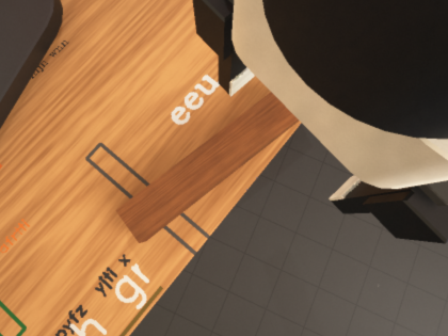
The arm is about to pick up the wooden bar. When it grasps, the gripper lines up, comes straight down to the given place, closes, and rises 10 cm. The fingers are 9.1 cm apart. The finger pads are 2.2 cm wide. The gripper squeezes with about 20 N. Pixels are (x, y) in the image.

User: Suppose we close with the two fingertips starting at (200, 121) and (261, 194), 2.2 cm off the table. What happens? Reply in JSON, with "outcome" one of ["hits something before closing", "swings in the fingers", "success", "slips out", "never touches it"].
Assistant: {"outcome": "success"}
